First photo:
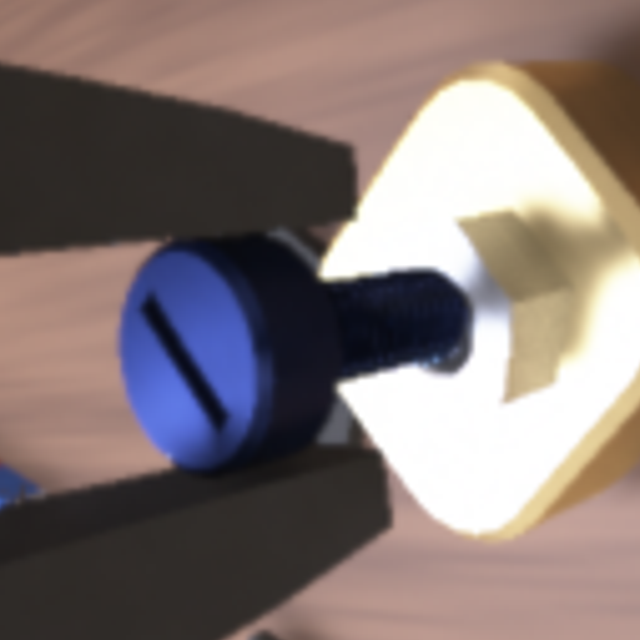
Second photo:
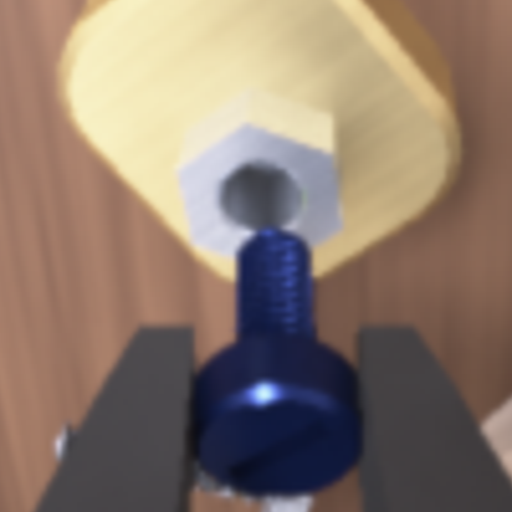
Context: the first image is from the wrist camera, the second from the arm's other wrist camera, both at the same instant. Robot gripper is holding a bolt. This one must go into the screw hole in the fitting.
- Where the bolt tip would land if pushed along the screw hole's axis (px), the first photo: (465, 303)
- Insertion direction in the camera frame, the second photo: [0.07, -0.33, 0.94]

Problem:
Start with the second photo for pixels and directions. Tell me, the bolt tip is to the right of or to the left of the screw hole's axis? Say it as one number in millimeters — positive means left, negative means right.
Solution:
-2.0

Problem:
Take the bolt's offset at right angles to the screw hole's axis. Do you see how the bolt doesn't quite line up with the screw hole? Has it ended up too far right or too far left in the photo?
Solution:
It's ended up too far right.
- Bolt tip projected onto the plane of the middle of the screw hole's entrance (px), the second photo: (276, 233)
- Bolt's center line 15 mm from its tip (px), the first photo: (306, 337)
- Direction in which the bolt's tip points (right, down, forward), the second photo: [0.00, -0.43, 0.90]
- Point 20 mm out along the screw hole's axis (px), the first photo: (255, 375)

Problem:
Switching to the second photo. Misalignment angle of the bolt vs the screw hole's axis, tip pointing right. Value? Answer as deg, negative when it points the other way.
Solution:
-4

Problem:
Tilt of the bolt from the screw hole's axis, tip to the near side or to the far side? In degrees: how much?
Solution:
6° to the near side

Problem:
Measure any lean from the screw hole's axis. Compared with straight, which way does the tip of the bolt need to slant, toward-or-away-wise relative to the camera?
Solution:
Away from the camera
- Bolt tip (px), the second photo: (274, 255)
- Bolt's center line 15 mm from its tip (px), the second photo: (276, 357)

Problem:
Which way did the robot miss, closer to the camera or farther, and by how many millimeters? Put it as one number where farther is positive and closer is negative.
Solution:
+3.9 mm
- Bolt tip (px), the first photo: (431, 312)
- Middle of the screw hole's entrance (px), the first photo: (434, 324)
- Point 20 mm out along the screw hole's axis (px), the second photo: (247, 313)
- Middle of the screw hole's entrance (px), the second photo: (260, 200)
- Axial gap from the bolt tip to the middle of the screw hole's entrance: 4.3 mm

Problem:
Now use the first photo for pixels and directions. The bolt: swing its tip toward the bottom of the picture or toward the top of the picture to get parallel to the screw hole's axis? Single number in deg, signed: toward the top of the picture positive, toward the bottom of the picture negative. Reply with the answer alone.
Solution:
+3
